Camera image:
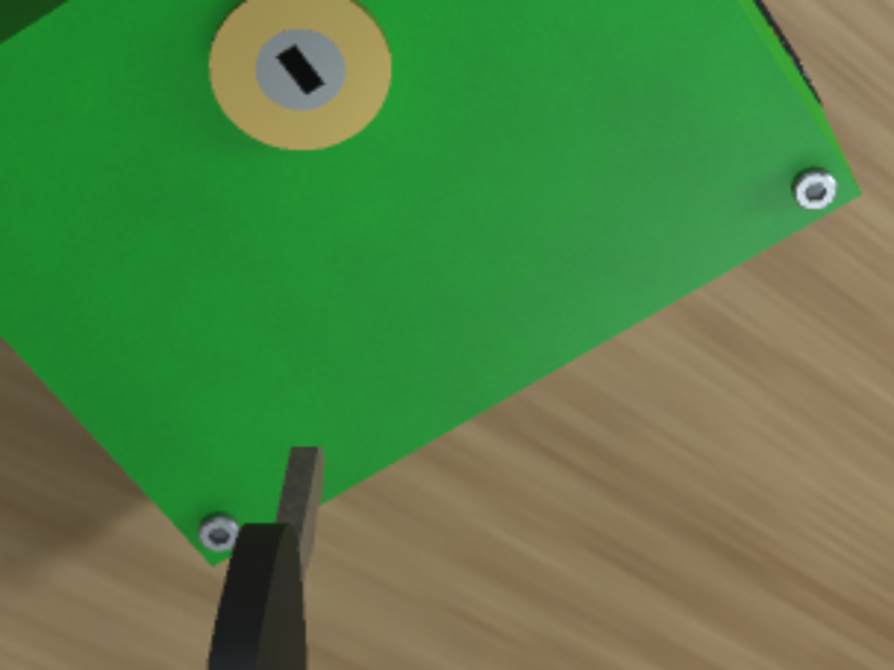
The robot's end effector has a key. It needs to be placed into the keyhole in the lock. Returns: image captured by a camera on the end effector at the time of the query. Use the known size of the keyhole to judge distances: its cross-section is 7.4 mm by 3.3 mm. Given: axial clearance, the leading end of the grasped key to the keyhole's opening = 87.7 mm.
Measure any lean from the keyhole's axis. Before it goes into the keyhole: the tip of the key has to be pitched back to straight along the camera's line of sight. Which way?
Away from the lens
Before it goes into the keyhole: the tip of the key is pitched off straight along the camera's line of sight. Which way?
Toward the lens
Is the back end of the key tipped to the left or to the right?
left
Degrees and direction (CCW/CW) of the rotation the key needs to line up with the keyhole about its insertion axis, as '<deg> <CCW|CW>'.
32 CCW
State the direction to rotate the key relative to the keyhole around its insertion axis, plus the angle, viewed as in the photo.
counterclockwise, 32°
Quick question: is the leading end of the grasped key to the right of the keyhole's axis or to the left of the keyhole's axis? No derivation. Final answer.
Right
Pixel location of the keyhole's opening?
(300, 69)
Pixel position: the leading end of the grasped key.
(310, 454)
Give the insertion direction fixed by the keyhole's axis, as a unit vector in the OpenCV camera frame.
[-0.07, -0.39, 0.92]
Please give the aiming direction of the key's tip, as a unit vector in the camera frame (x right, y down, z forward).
[0.00, -0.42, 0.91]
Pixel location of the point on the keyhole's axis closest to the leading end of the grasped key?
(248, 449)
